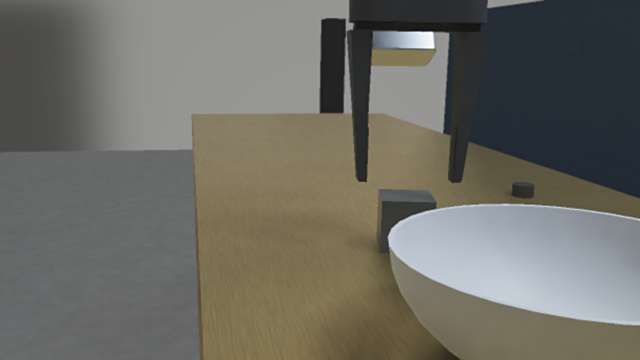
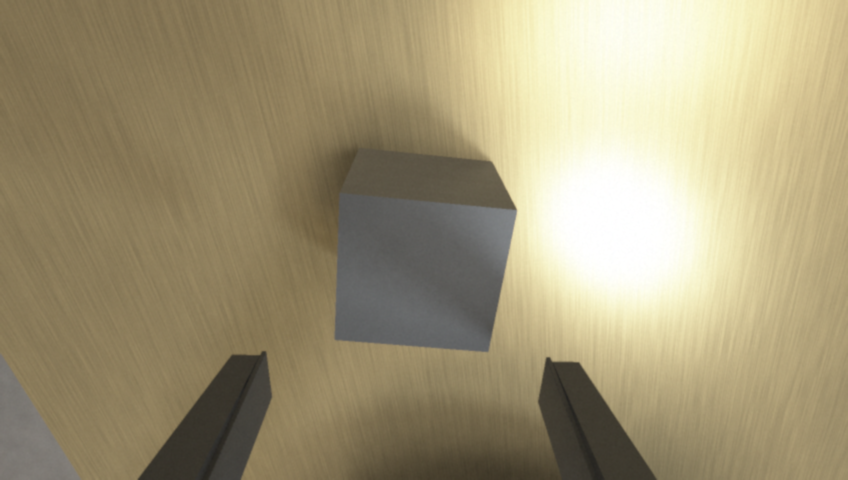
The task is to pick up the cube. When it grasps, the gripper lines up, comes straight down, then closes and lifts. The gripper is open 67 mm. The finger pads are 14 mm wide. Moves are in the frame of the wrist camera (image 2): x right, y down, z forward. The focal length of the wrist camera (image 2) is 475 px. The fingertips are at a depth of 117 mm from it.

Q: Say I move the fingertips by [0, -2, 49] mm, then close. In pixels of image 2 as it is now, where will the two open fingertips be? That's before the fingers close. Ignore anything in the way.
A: [314, 329] and [506, 334]

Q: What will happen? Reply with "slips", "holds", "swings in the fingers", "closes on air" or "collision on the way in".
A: closes on air
